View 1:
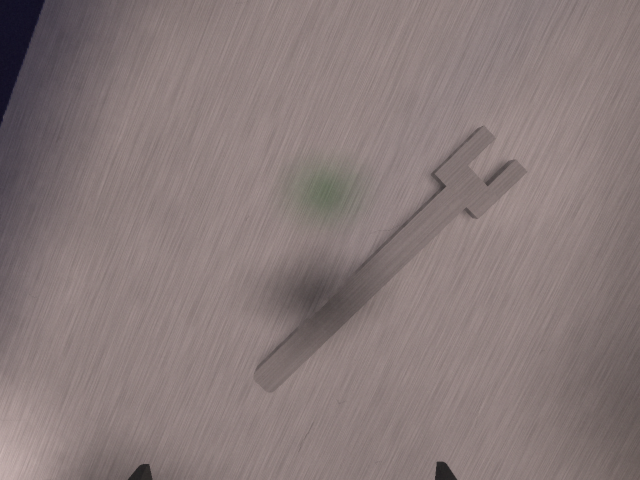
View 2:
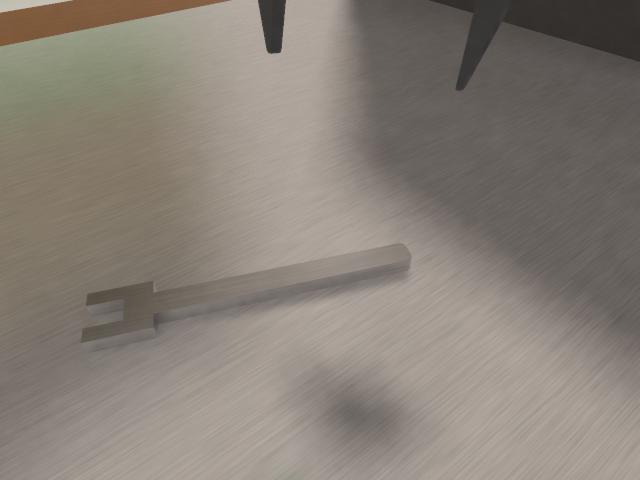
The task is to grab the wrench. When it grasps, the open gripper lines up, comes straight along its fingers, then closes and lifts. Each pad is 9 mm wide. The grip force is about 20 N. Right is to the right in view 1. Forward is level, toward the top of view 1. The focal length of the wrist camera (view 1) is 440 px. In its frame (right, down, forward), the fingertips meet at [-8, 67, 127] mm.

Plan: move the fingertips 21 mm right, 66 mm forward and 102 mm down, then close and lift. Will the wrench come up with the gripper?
No.
